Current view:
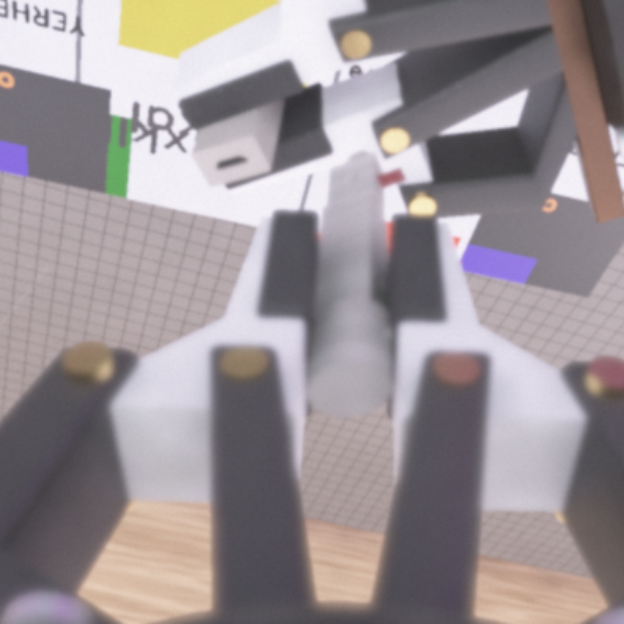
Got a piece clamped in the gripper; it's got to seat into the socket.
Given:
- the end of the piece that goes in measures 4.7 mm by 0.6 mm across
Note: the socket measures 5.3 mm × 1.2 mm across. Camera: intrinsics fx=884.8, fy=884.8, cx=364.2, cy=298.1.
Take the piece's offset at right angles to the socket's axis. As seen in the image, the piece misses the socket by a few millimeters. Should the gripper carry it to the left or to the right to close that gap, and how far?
To the left, 19.5 mm

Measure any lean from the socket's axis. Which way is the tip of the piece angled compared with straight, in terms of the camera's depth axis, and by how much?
Away from the camera, 7.5°

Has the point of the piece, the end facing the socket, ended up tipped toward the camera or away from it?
Away from it

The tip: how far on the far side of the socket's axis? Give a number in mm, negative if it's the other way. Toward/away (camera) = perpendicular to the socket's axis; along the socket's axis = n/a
-7.3

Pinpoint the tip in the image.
[357, 152]

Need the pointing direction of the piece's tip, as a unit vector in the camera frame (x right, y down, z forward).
[0.01, -0.61, 0.79]

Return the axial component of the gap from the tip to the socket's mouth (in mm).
1.0

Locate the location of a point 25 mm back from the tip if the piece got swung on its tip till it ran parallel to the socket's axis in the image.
[347, 259]

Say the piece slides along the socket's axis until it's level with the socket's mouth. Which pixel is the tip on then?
[357, 148]
